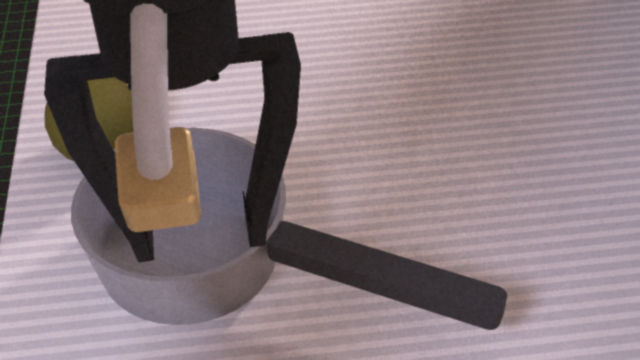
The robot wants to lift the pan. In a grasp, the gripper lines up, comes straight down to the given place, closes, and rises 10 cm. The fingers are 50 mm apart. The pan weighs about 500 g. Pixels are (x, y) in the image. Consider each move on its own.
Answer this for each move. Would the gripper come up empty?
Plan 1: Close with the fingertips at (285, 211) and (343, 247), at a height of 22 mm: Yes
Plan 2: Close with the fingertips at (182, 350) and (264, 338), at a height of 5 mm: Yes
